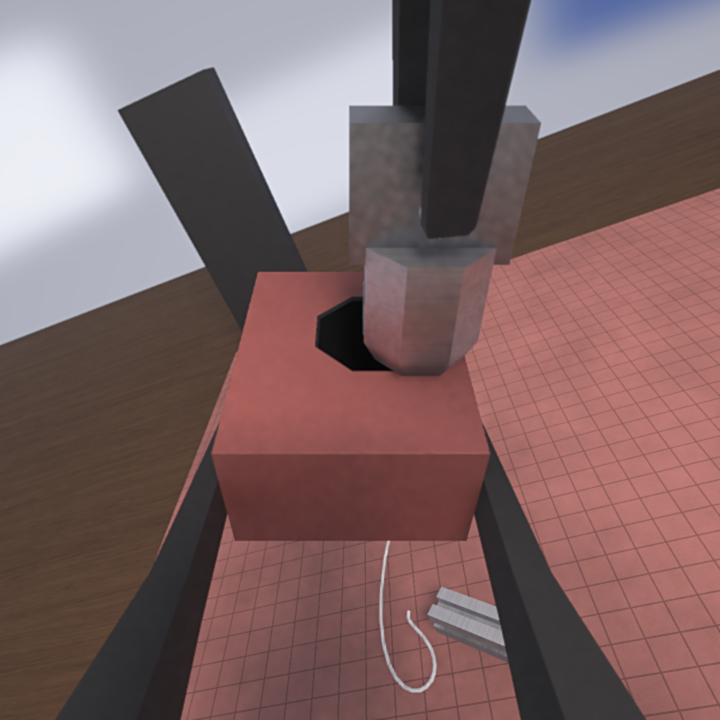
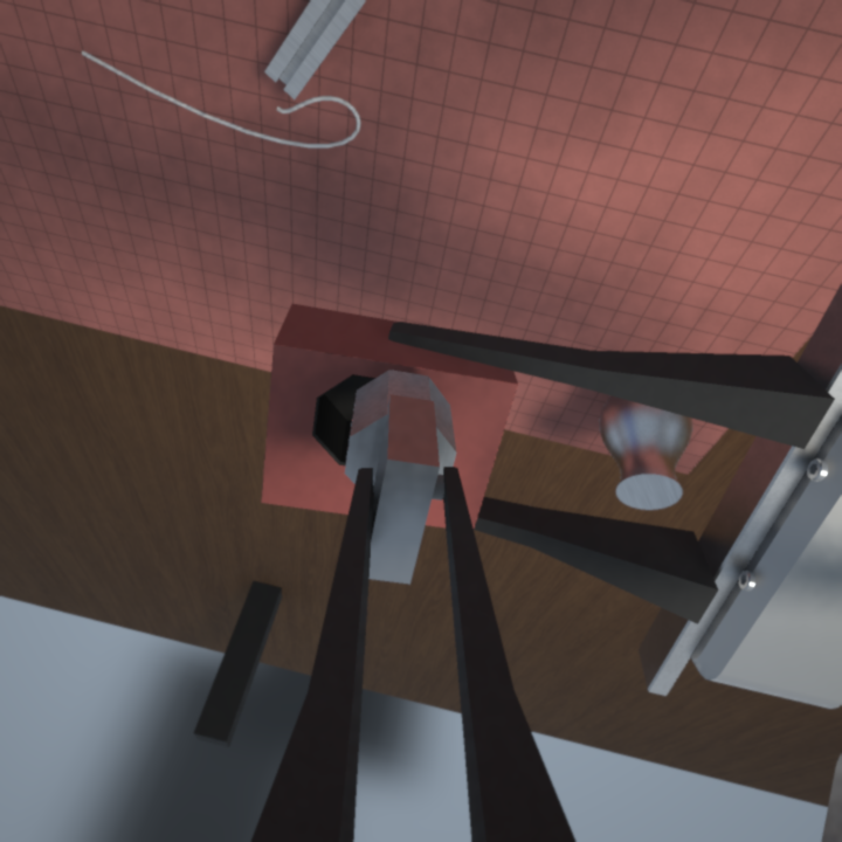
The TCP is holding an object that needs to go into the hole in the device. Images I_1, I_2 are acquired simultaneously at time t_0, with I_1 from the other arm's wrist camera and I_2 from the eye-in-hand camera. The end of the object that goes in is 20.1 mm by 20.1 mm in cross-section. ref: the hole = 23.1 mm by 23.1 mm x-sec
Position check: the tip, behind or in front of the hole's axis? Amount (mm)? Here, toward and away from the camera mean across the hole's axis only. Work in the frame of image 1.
In front, 5.6 mm
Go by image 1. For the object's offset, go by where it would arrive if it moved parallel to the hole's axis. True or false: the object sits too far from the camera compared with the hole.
False
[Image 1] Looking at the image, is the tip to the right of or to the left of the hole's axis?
Right
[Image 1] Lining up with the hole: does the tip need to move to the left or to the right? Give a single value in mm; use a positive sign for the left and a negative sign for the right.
7.8
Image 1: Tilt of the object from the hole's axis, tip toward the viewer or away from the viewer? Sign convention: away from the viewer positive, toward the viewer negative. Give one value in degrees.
0
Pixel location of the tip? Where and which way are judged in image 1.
[416, 348]
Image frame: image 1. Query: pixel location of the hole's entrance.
[377, 330]
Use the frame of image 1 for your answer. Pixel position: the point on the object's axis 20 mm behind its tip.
[426, 253]
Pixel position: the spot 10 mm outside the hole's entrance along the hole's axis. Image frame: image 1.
[378, 287]
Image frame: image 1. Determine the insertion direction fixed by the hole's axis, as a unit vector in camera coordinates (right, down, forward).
[0.00, 0.76, 0.65]
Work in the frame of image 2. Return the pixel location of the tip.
[400, 403]
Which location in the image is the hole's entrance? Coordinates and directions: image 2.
[367, 425]
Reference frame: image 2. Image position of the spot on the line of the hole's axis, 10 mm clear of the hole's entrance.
[365, 449]
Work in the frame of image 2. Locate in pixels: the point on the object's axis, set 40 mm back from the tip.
[399, 520]
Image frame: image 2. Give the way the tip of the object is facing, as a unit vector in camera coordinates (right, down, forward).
[-0.01, -0.51, 0.86]
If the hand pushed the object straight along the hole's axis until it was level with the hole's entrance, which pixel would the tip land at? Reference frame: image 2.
[400, 402]
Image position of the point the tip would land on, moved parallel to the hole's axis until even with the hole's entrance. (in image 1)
[416, 351]
